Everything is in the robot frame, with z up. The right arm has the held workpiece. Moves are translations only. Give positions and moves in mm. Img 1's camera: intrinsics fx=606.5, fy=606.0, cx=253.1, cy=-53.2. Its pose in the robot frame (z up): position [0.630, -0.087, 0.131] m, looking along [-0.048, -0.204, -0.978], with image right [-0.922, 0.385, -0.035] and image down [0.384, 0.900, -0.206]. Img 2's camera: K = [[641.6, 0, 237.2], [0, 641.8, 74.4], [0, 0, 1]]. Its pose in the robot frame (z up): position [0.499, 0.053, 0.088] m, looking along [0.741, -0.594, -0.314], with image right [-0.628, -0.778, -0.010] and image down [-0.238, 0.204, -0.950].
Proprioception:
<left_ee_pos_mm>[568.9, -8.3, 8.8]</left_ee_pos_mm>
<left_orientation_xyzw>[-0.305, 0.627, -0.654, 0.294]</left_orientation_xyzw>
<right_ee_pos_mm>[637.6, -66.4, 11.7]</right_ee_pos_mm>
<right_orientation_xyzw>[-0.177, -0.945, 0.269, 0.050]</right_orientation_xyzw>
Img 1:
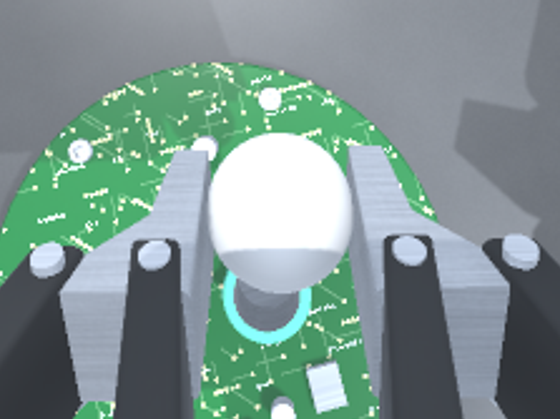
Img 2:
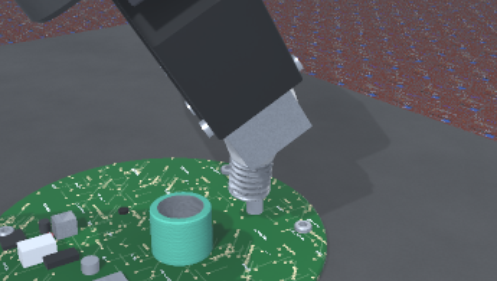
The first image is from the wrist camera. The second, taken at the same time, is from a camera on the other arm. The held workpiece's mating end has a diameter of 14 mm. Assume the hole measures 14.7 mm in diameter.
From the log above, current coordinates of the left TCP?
[568.9, -8.3, 8.8]

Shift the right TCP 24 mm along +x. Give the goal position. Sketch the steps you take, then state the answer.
Now at [637.6, -66.4, 11.7]
Move by [24.0, 0.0, 0.0]
x: 637.6 + 24.0 = 661.6
y: -66.4 + 0.0 = -66.4
z: 11.7 + 0.0 = 11.7
Answer: [661.6, -66.4, 11.7]

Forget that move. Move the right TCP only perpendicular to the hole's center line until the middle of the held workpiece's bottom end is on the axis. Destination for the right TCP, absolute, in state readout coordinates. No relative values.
[644.7, -44.4, 11.7]
